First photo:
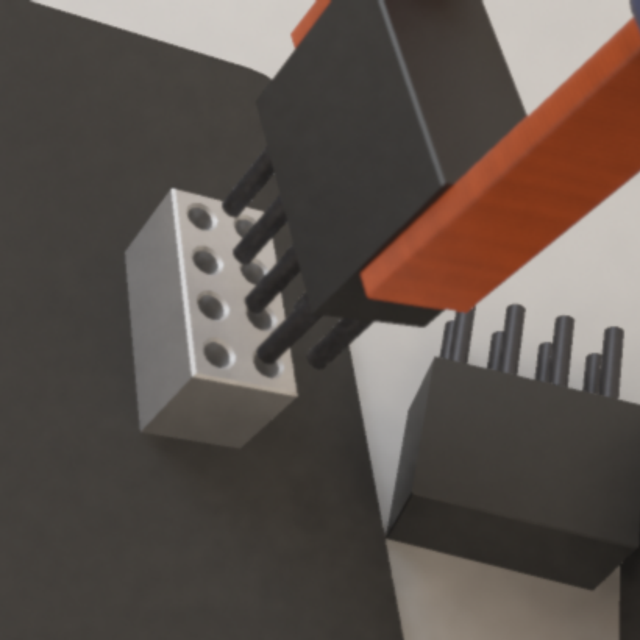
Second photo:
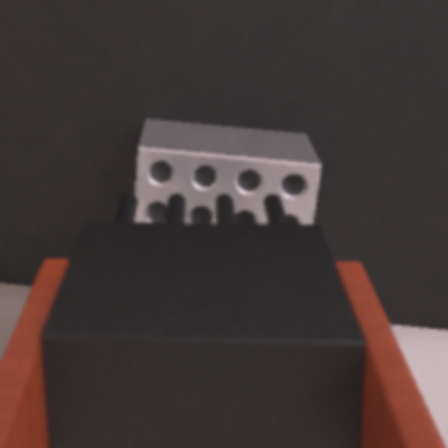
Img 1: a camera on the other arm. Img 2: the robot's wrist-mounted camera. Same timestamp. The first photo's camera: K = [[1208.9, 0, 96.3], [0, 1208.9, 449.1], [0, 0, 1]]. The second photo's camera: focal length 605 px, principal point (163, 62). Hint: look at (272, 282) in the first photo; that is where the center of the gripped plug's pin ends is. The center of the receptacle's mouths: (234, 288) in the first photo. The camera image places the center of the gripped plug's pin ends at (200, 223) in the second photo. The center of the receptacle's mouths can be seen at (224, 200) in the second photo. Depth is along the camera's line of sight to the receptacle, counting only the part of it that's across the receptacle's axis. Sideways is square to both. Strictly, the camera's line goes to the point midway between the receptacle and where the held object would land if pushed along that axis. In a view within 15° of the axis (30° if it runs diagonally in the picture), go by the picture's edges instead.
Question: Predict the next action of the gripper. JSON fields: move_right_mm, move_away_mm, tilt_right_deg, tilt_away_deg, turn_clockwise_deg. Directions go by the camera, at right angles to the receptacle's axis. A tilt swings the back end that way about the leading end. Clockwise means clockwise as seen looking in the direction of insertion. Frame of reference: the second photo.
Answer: {"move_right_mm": 4.4, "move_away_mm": -0.4, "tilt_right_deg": 0, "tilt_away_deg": 0, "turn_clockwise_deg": 6}

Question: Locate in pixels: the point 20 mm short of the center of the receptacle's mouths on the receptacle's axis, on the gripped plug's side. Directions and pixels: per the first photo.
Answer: (309, 203)

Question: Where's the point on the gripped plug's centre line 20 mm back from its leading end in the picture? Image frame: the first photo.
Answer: (355, 193)

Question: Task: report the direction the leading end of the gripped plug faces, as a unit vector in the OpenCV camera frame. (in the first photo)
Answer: [-0.40, 0.45, 0.80]

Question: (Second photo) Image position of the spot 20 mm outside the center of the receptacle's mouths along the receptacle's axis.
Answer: (230, 258)

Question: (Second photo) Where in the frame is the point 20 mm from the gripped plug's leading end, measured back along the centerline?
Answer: (200, 293)

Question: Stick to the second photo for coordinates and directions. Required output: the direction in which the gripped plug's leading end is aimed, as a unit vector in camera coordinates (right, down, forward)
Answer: [0.06, -0.22, 0.97]

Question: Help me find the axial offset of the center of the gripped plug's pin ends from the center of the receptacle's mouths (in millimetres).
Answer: 8.1

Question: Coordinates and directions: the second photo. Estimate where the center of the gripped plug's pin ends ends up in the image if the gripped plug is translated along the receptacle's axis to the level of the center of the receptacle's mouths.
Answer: (200, 202)

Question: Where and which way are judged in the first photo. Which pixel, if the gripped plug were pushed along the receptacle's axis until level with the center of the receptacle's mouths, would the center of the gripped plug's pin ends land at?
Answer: (243, 314)

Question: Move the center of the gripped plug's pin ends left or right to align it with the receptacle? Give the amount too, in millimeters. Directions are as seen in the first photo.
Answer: 3.5 mm left

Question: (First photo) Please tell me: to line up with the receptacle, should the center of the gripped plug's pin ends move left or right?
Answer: left
